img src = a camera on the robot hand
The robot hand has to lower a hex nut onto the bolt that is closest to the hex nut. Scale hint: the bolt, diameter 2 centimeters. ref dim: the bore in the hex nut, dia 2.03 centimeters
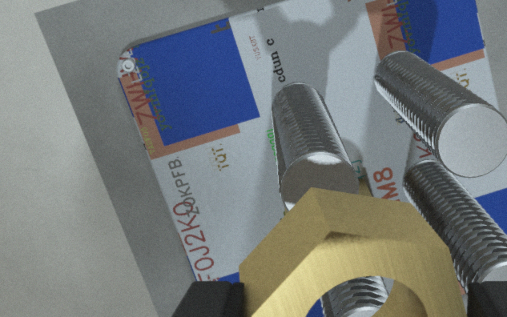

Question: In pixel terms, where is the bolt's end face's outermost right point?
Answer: (355, 180)
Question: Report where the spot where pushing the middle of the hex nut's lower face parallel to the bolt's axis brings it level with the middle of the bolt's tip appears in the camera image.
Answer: (318, 191)
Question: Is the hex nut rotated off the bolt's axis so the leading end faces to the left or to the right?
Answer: Left
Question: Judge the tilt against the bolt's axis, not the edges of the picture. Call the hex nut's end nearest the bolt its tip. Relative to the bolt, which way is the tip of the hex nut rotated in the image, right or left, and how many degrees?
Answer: Left, 4.5 degrees
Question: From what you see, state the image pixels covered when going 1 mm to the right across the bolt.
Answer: 4.1
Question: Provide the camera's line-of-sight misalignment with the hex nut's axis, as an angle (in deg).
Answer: 32.8°
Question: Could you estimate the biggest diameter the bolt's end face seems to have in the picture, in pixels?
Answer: 74 px
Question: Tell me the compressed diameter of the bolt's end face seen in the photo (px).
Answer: 68 px
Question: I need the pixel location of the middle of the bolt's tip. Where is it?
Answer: (320, 190)
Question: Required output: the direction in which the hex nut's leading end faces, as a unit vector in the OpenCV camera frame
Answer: [-0.17, -0.19, 0.97]
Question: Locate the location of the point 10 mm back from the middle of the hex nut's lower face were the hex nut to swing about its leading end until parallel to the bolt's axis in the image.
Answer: (349, 312)
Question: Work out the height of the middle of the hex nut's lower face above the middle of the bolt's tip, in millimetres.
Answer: 37.5 mm
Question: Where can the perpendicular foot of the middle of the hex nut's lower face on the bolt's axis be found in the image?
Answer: (342, 276)
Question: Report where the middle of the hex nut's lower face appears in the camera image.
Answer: (340, 278)
